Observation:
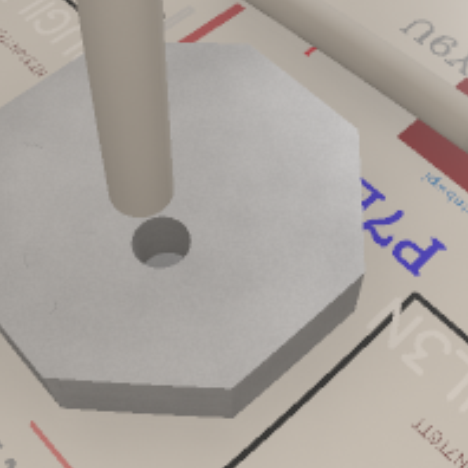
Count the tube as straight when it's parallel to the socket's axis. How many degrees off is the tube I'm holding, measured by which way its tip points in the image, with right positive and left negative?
-2°
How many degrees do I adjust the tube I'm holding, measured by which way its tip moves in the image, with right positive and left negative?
2°
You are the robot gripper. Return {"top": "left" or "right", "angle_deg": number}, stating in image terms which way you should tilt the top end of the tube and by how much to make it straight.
{"top": "left", "angle_deg": 2}
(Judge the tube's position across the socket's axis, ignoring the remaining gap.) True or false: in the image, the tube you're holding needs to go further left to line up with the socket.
False
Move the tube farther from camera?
Yes
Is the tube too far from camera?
No
